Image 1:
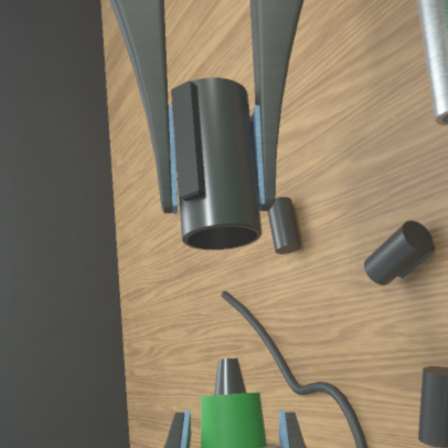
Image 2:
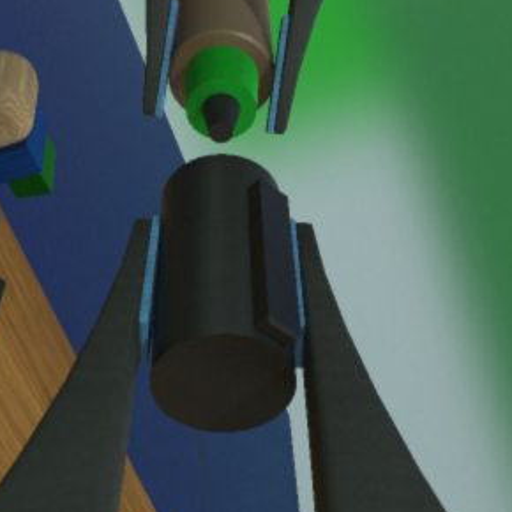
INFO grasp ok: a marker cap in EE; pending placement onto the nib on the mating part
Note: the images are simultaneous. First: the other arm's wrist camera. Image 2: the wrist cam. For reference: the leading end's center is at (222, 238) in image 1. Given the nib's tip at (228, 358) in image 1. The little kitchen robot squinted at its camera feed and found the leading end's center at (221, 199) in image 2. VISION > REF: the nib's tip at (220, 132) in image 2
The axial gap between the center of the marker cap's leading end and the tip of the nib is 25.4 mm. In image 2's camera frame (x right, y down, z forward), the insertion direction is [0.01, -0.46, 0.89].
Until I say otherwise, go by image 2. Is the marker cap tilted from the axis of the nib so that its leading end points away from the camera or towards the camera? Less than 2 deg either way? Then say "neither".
Towards

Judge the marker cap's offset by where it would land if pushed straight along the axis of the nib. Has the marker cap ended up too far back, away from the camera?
No

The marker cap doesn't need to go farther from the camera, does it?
Yes, it does.

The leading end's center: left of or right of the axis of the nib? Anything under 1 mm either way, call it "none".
none
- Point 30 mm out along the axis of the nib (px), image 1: (219, 223)
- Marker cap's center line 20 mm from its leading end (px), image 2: (222, 302)
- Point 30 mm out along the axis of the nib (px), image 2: (219, 246)
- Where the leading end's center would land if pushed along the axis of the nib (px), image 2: (221, 108)
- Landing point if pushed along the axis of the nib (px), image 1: (230, 357)

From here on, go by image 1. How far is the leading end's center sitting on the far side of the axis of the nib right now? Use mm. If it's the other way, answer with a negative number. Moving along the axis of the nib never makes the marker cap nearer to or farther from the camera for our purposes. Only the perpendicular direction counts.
-5

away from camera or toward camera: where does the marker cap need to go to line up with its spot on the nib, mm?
away from camera, 5 mm
